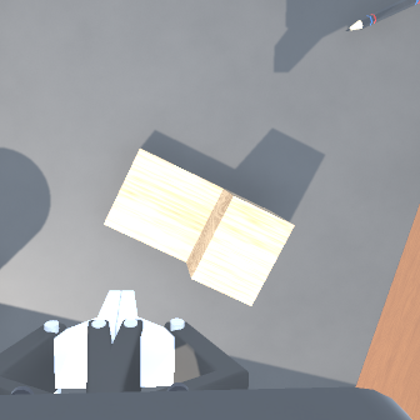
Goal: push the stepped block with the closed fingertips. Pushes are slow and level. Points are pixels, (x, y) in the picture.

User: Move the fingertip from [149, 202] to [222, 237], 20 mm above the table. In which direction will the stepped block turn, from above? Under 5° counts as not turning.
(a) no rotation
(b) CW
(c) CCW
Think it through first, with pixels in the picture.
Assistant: In the picture, it goes mostly right.
The center of mass is at [211, 230].
The push's line passes through the center of mass.
Pushing right, through the center of mass, slides it with almost no turn.
Answer: a
